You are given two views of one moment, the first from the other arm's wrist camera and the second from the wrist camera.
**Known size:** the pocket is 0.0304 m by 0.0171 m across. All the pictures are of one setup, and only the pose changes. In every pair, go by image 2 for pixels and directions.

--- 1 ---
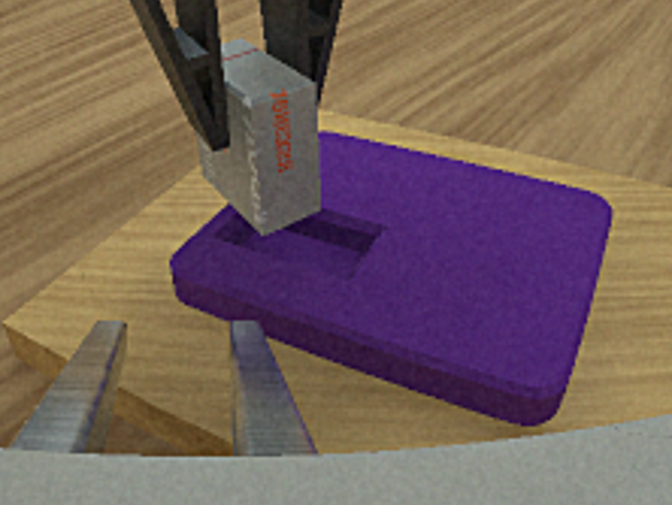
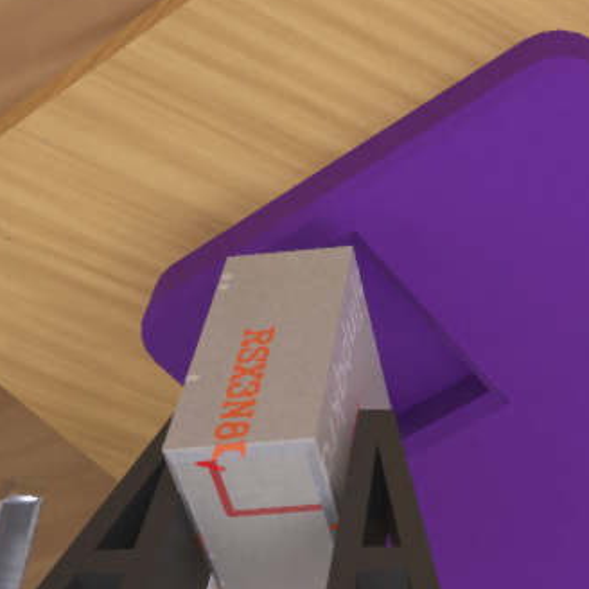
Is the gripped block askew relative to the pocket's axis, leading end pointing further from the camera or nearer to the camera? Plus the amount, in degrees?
3 deg nearer

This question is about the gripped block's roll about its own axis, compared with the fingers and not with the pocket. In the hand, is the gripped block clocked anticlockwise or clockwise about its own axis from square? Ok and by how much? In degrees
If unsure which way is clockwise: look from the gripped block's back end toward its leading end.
5 deg anticlockwise

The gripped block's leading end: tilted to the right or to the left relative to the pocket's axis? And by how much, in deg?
2 deg right

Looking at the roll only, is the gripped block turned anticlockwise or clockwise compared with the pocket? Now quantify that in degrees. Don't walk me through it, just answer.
28 deg clockwise

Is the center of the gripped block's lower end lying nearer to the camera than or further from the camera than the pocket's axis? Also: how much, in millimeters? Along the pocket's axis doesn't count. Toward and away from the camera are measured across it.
8 mm nearer

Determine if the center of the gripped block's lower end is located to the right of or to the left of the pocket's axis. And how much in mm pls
7 mm left
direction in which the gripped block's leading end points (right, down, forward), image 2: [-0.01, -0.58, 0.81]

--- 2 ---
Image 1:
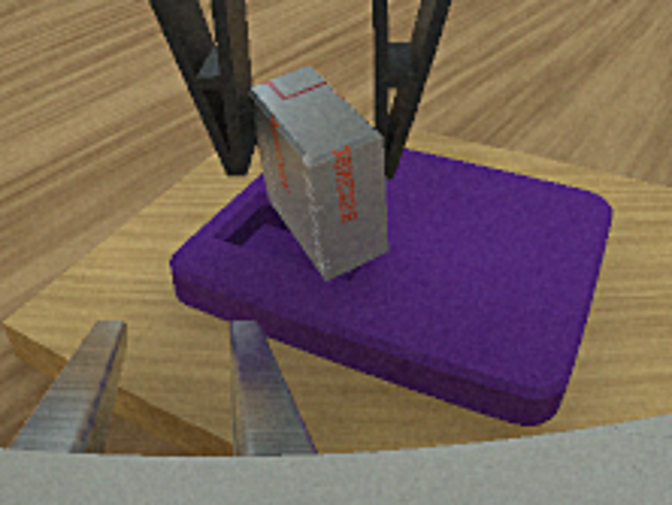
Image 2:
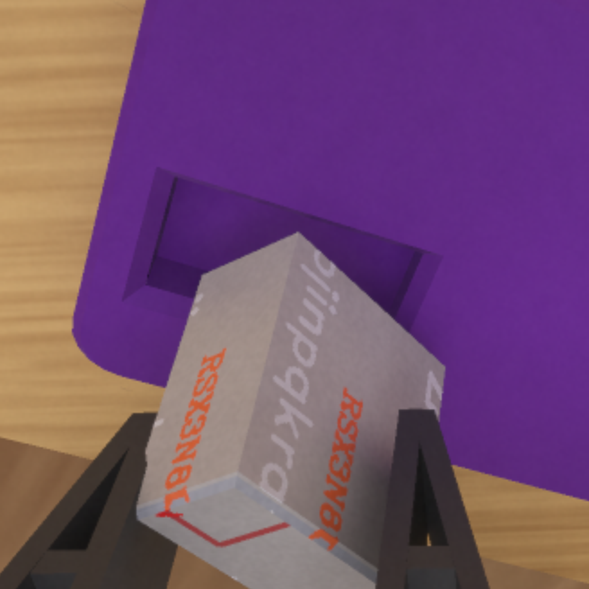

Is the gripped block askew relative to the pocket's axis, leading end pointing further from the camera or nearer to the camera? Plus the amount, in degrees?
12 deg nearer

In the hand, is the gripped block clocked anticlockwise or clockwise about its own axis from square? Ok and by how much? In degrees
32 deg anticlockwise

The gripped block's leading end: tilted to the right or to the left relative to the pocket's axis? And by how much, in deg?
1 deg right

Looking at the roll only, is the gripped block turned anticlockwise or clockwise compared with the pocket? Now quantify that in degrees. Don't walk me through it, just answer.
36 deg clockwise

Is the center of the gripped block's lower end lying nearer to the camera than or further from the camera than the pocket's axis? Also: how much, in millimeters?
1 mm further

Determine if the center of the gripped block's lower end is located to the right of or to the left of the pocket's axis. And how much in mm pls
7 mm right
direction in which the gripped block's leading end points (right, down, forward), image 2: [0.05, -0.73, 0.68]
